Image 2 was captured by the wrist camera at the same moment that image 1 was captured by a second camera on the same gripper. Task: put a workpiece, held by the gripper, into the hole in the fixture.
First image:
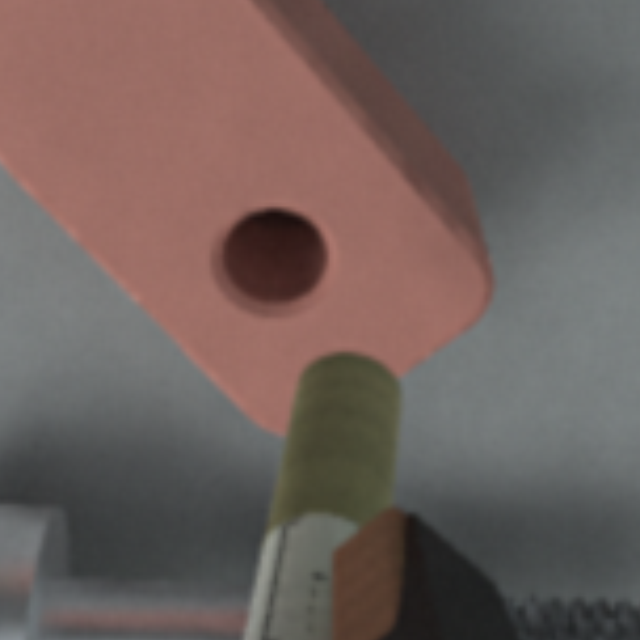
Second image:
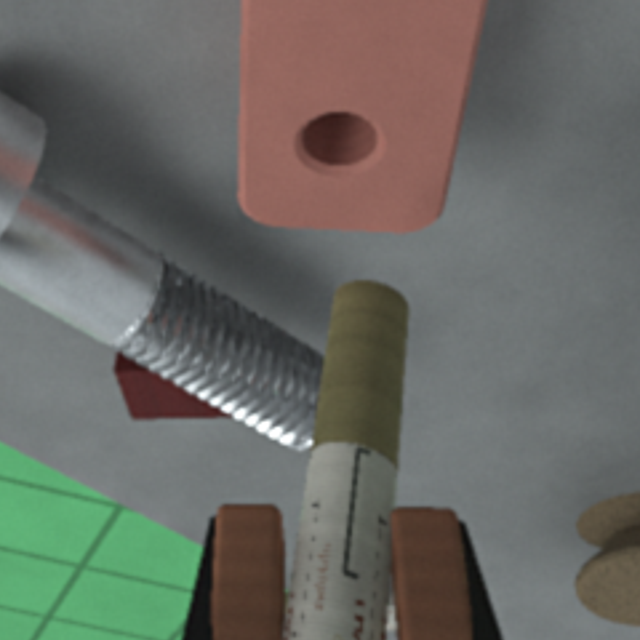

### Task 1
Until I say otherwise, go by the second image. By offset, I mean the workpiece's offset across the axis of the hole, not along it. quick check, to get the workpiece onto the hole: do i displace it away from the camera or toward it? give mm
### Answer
toward the camera, 8 mm

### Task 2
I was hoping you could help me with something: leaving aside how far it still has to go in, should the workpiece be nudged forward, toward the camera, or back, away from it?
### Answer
forward

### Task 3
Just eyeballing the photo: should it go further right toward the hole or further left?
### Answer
It should go further left.

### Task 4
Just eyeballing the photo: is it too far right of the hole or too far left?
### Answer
It's too far right.

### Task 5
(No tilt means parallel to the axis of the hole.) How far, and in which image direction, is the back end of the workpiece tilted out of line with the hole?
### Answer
10° to the left

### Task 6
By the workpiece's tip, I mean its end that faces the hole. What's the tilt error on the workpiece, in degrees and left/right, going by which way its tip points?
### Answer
10° right
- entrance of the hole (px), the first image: x=274, y=261
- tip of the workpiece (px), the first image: x=349, y=392
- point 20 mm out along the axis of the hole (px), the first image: x=269, y=351
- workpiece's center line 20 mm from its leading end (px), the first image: x=327, y=540
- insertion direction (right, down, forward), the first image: [-0.01, -0.39, 0.92]
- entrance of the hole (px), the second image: x=339, y=145
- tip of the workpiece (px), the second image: x=371, y=301
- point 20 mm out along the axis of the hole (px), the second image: x=346, y=252
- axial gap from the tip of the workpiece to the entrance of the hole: 22 mm
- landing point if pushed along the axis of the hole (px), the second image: x=360, y=179
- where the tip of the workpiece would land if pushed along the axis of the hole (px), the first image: x=345, y=288
